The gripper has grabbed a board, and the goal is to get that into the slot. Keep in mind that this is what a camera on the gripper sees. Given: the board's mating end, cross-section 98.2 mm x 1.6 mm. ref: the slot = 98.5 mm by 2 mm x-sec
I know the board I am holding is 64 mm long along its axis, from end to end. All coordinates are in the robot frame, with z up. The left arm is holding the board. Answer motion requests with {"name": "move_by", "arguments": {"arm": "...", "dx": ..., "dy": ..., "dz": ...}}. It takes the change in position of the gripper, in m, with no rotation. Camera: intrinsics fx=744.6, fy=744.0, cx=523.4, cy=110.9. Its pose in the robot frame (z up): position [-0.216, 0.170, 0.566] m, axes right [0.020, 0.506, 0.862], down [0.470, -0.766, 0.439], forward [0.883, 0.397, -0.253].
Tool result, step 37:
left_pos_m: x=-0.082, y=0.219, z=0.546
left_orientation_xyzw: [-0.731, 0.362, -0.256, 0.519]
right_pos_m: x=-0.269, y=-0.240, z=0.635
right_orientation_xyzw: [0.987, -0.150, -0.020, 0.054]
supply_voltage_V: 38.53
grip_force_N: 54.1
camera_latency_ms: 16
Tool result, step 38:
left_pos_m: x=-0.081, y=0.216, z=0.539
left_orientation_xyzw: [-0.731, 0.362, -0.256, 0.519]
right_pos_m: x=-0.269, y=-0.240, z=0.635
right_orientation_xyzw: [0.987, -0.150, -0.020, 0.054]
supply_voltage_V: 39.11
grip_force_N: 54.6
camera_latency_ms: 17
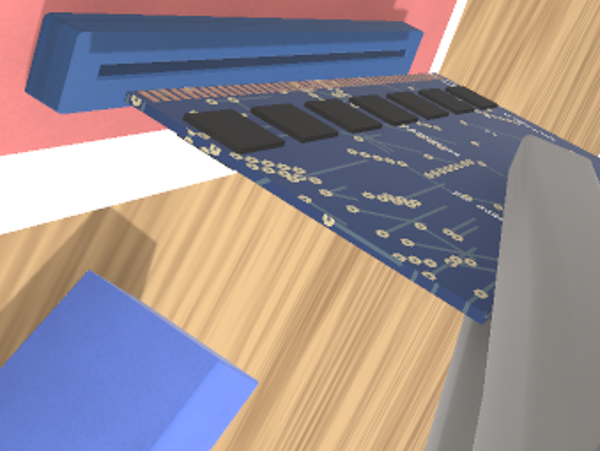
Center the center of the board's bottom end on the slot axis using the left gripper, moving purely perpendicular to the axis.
{"name": "move_by", "arguments": {"arm": "left", "dx": 0.002, "dy": 0.002, "dz": 0.000}}
